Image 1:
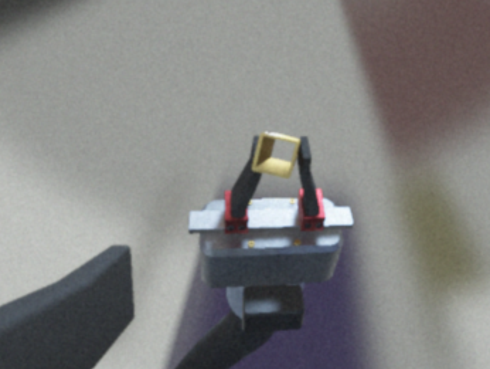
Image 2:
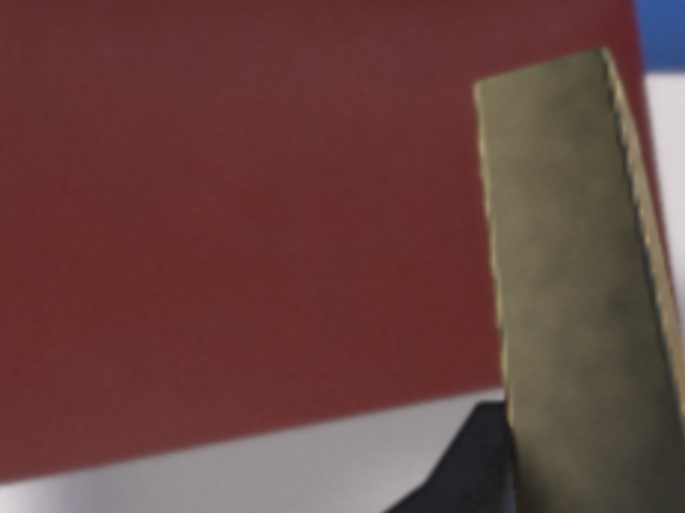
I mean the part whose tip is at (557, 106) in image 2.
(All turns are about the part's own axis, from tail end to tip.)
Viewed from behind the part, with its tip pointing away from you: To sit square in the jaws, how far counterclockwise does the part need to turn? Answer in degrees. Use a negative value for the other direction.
-13
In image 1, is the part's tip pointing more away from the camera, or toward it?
toward
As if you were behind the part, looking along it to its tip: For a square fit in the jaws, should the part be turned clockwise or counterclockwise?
clockwise
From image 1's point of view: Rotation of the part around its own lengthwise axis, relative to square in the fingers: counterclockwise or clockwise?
clockwise
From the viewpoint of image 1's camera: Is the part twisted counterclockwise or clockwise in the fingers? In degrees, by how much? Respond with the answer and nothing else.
13° clockwise
